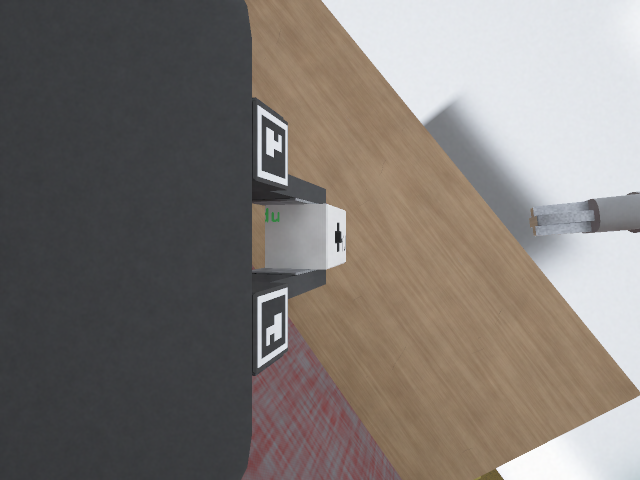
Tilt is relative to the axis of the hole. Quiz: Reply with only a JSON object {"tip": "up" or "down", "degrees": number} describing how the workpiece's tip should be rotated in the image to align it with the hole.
{"tip": "up", "degrees": 5}
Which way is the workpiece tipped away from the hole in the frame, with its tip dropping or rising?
dropping
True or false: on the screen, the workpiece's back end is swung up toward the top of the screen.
True
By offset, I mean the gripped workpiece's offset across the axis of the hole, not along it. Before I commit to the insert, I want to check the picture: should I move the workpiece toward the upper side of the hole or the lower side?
Move it toward the lower side in the picture.
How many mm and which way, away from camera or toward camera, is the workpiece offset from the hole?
4.5 mm away from the camera.
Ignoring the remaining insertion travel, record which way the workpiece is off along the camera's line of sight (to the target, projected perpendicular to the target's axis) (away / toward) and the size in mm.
Away, 4.5 mm
